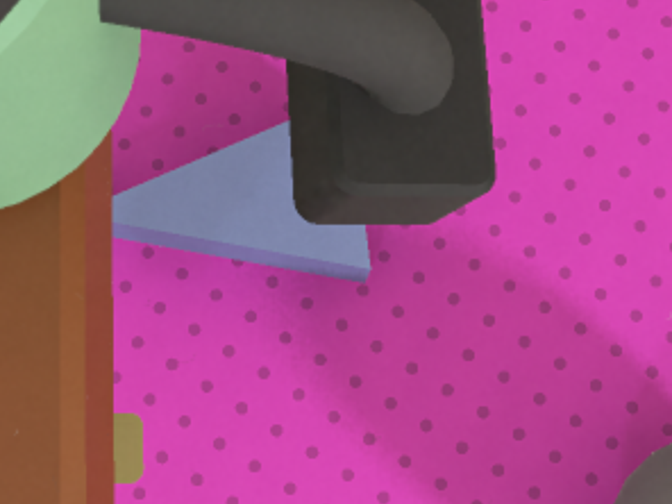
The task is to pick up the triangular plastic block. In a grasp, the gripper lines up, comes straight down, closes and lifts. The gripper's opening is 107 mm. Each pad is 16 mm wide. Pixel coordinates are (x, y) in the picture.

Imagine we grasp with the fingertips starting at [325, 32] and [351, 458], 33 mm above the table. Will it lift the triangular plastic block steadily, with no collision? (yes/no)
no
